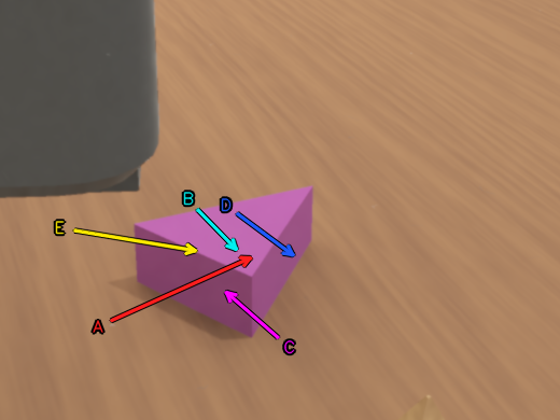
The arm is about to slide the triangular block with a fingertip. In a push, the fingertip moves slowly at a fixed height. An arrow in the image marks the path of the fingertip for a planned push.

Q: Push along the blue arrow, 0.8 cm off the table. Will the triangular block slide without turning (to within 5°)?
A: No.
